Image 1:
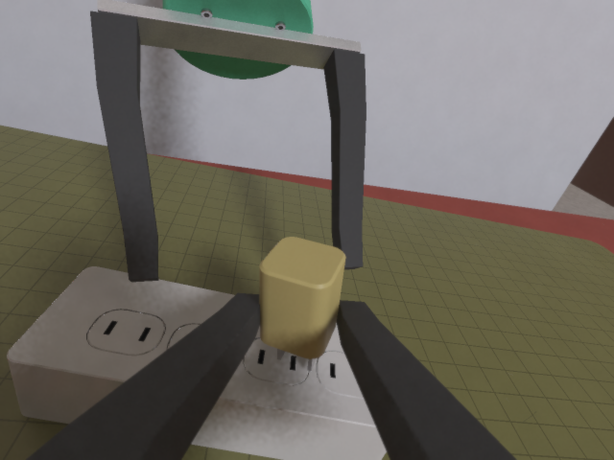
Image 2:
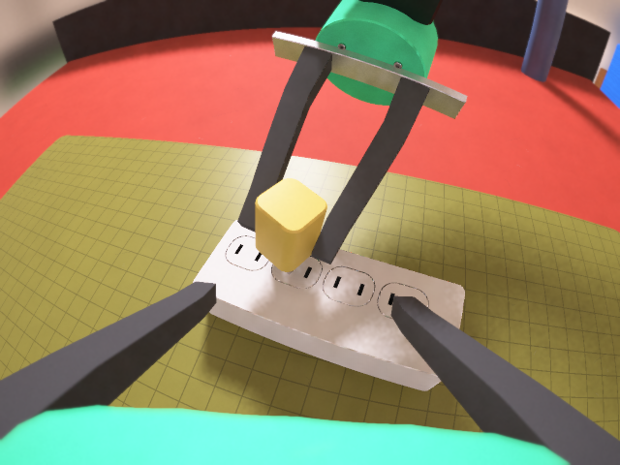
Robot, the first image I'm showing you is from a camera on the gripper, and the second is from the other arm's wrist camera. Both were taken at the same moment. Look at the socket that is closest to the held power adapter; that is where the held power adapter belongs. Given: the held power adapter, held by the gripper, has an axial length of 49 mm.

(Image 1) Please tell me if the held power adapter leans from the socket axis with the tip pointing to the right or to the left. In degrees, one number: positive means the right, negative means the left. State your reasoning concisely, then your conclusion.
Tip at (296, 359)
30 mm back along its center line: (300, 301)
If it were straight, that would be at (315, 303)
The difference has a component of 14.7 px to the left
At about 2.85 px/mm, that's 14.7 / 2.85 = 5.2 mm
Its rear end leans asin(5.2 / 30) = 10° that way, so its tip points to the right
Answer: 10

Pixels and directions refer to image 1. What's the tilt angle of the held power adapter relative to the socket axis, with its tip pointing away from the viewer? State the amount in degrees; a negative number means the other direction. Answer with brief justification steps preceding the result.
Tip at (296, 359)
30 mm back along its center line: (300, 301)
If it were straight, that would be at (315, 303)
The difference has a component of 2.0 px toward the viewer
At about 1.87 px/mm, that's 2.0 / 1.87 = 1.1 mm
Its rear end leans asin(1.1 / 30) = 2° that way, so its tip points away from the viewer
Answer: 2

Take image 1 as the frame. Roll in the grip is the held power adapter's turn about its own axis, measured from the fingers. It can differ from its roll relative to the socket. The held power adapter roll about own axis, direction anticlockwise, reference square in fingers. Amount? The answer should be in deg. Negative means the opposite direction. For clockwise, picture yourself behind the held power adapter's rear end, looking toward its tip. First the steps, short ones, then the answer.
Across its tip, its midline runs from (280, 353) to (313, 365)
Square in the fingers, that would run from (278, 358) to (314, 360)
So it's rolled about 19° clockwise
Answer: -19

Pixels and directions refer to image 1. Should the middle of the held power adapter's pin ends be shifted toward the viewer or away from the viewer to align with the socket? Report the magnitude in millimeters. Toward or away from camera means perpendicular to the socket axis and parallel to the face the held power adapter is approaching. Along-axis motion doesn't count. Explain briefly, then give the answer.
Image 1: tip at (296, 359), socket at (277, 359)
Image 2: tip at (283, 262), socket at (296, 268)
Let g be the gap along the axis, d the offset away from image 1's camera, and s the offset to the right in image 1
s ≈ 7.3 mm
In image 1 it looks 2.2 mm out along the axis: 0.65 g + 0.76 d - 0.03 s = 2.2
In image 2 it looks 3.8 mm out along the axis: 0.55 g - 0.66 d + 0.52 s = 3.8
Solving: g = 1.9 mm, d = 1.6 mm
Answer: 1.6 mm toward

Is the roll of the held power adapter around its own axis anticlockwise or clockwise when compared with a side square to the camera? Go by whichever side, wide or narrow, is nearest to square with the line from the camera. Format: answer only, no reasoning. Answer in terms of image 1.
clockwise

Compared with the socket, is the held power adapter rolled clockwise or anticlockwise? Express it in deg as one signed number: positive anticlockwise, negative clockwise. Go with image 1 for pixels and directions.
-19

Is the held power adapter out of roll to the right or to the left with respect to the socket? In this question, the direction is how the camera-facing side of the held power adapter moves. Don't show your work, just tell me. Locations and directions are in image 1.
left
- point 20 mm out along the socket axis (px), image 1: (288, 323)
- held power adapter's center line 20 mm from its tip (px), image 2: (286, 241)
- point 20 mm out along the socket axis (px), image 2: (294, 245)
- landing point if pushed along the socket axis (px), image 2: (283, 264)
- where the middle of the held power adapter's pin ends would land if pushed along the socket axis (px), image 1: (295, 362)

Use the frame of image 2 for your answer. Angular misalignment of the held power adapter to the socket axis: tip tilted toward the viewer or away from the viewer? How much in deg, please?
5° away

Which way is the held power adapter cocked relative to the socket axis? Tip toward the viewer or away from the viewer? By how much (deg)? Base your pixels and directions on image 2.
5° away
